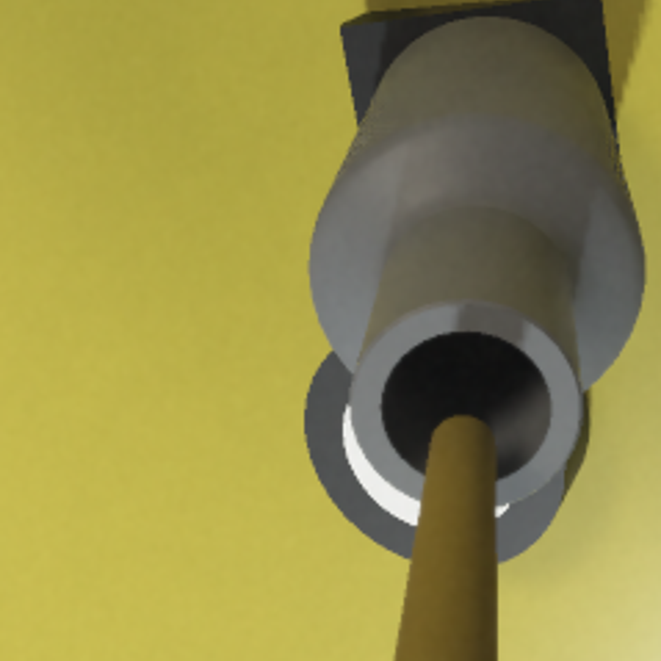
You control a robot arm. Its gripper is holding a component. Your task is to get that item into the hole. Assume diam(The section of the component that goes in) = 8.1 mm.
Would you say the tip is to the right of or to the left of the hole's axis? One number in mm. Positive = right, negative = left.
0.0

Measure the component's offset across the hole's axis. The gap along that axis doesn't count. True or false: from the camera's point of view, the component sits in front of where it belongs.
False

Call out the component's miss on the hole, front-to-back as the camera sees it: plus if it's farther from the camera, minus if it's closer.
+3.8 mm

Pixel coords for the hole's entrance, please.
[466, 410]

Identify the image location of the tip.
[463, 445]

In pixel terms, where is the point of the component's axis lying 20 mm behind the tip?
[454, 555]

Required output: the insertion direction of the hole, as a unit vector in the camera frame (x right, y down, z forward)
[0.00, -0.32, 0.95]

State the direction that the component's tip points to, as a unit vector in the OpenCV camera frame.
[0.00, -0.33, 0.95]

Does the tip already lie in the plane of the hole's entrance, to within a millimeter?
yes

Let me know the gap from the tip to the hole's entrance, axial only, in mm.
0.2

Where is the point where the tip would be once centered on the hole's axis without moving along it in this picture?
[466, 410]

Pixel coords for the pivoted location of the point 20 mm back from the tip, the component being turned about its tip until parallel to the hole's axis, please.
[454, 555]

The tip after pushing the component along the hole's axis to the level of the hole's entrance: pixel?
[463, 444]
